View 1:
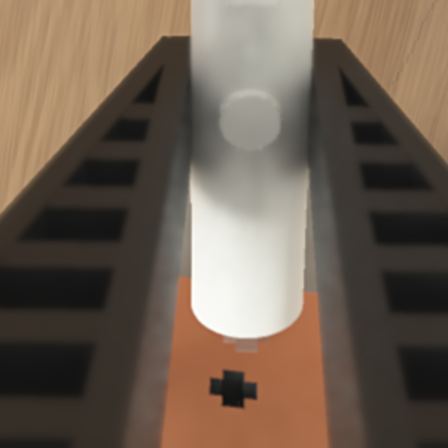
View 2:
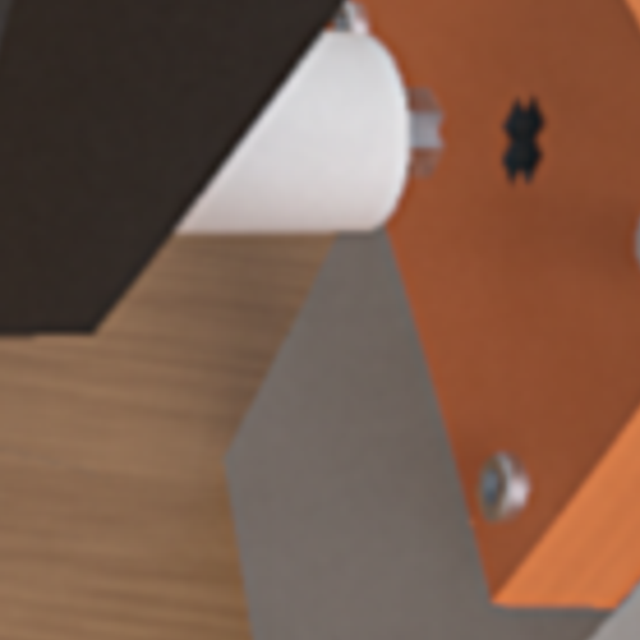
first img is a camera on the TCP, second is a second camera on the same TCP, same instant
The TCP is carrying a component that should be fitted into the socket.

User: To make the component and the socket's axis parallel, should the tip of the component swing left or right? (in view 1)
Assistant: Left
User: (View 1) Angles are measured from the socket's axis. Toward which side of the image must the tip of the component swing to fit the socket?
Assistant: Left
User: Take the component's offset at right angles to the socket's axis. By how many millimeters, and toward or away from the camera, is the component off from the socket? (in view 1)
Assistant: 0.9 mm away from the camera.
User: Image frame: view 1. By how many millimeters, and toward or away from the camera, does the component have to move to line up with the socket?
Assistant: 0.9 mm toward the camera.
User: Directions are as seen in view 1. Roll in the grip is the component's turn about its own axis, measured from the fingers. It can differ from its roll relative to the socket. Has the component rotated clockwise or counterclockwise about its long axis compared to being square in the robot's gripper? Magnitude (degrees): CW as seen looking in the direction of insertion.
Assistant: 0°
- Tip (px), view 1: [246, 335]
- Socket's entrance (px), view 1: [233, 388]
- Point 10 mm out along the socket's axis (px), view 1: [245, 323]
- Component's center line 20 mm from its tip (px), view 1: [249, 194]
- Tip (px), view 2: [423, 132]
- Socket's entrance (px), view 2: [522, 140]
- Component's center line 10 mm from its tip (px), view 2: [295, 130]
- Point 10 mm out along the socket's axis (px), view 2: [396, 124]
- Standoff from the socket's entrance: 7.4 mm
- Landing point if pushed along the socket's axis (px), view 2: [515, 144]
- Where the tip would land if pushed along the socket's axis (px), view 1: [237, 383]
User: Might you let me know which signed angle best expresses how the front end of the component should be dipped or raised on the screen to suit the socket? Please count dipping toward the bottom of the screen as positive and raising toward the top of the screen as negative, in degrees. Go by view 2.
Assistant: +5°
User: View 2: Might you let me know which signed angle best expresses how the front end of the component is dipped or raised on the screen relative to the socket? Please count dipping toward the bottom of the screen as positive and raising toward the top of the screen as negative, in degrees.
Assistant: -5°
